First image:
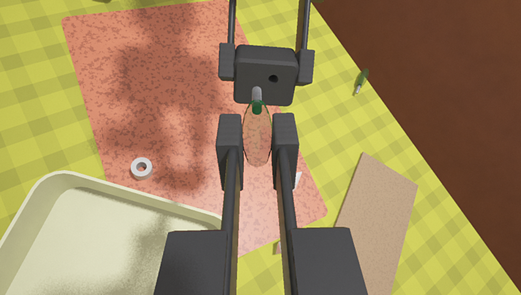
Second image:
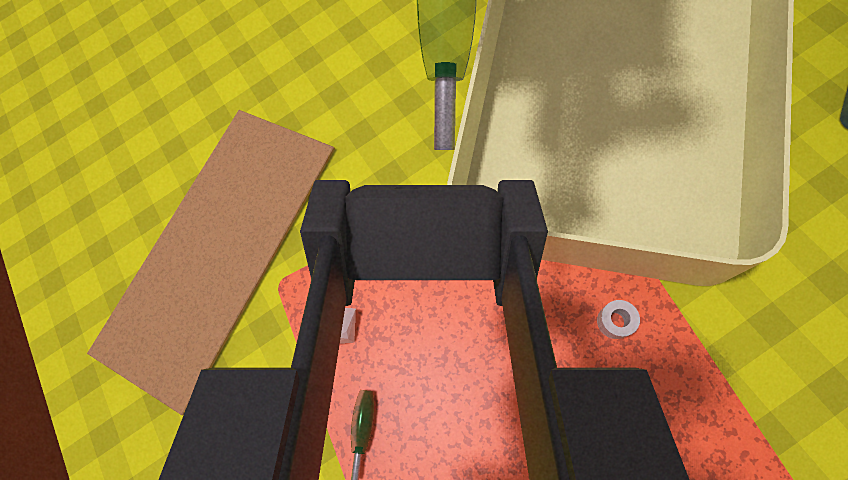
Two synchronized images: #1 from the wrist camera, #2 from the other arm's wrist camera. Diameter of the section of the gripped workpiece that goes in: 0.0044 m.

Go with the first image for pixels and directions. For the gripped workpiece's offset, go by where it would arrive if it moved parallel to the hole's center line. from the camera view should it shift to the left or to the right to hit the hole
to the right
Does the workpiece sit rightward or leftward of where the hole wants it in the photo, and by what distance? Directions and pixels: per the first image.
Leftward, 8.3 mm
